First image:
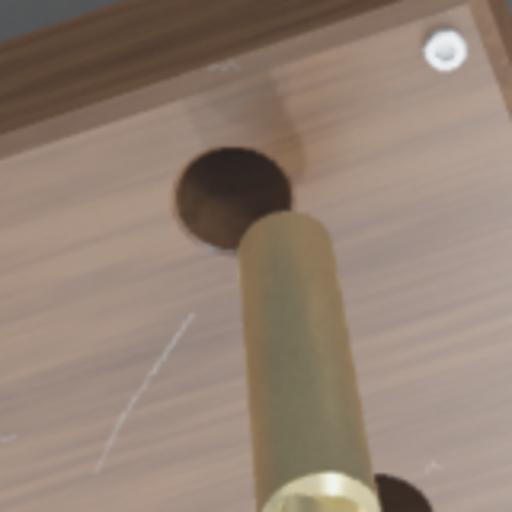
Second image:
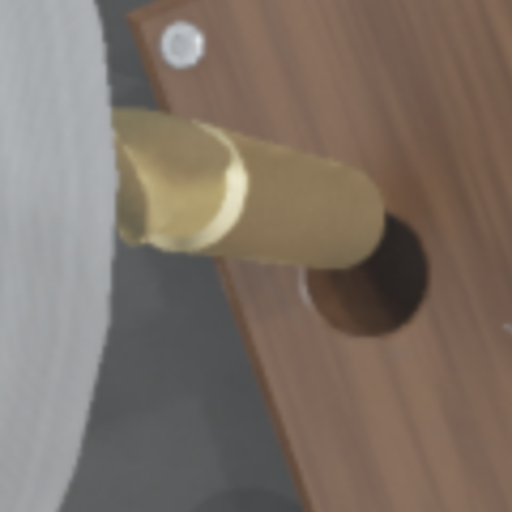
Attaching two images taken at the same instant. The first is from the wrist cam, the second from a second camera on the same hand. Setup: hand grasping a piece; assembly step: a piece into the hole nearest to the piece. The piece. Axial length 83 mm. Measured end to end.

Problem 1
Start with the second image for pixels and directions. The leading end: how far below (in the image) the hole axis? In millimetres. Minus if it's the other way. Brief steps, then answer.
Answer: Leading end at (337, 217), hole at (363, 273)
Gap along the axis ≈ 8.1 mm
Pushed straight in, it lands at (365, 211)
Its miss has a component of 60.2 px toward the top of the picture
Scale that way ≈ 10.67 px/mm
Offset = 60.2 / 10.67 = 5.6 mm
=> -5.6
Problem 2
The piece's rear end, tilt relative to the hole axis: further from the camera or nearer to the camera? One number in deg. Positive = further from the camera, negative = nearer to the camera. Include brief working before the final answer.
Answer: Leading end at (337, 217)
30 mm back along its center line: (216, 192)
If it were straight, that would be at (206, 245)
The difference has a component of 20.5 px nearer to the camera
At about 12.23 px/mm, that's 20.5 / 12.23 = 1.7 mm
Its rear end leans asin(1.7 / 30) = 3° that way, so its leading end points further from the camera
=> -3
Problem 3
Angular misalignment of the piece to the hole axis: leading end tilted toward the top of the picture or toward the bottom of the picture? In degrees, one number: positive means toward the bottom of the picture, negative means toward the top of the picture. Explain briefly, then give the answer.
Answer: Leading end at (337, 217)
30 mm back along its center line: (216, 192)
If it were straight, that would be at (206, 245)
The difference has a component of 48.0 px toward the top of the picture
At about 13.17 px/mm, that's 48.0 / 13.17 = 3.6 mm
Its rear end leans asin(3.6 / 30) = 7° that way, so its leading end points toward the bottom of the picture
=> 7
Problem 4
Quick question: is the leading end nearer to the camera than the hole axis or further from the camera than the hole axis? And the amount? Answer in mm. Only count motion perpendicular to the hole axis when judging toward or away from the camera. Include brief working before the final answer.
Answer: The second image: leading end at (337, 217), hole at (363, 273)
The first image: leading end at (285, 247), hole at (233, 201)
Let g be the gap along the axis, d the offset away from the second image's camera, and s the offset downward in the second image
s ≈ -5.6 mm
In the second image it looks 0.9 mm out along the axis: 0.33 g + 0.94 d + 0.04 s = 0.9
In the first image it looks 3.6 mm out along the axis: 0.52 g - 0.78 d + 0.34 s = 3.6
Solving: g = 8.1 mm, d = -1.7 mm
=> 1.7 mm nearer
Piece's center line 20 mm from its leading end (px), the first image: (301, 381)
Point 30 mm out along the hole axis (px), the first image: (201, 389)
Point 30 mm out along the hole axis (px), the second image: (244, 310)
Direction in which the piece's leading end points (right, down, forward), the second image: [0.25, 0.14, 0.96]
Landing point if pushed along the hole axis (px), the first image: (289, 203)
